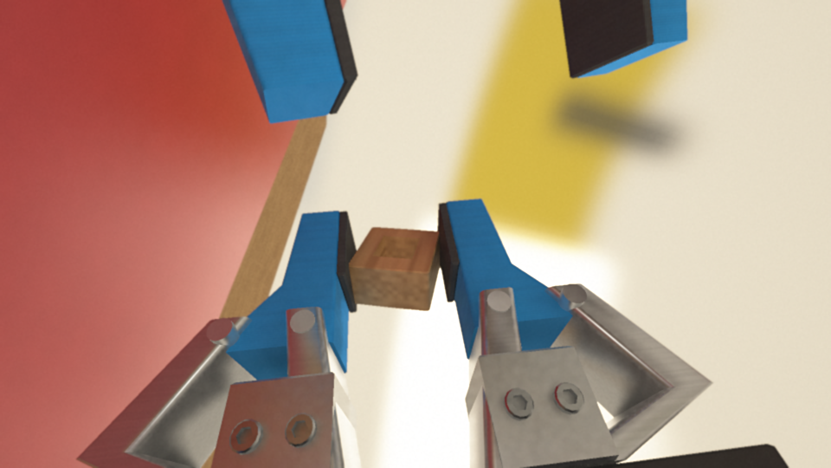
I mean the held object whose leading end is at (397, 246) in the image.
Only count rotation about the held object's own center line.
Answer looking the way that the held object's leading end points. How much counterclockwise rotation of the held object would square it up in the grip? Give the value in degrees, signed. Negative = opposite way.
-17
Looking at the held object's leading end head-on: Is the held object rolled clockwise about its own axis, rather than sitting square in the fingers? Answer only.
Yes
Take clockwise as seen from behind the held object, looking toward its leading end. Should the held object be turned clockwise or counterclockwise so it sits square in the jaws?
Clockwise
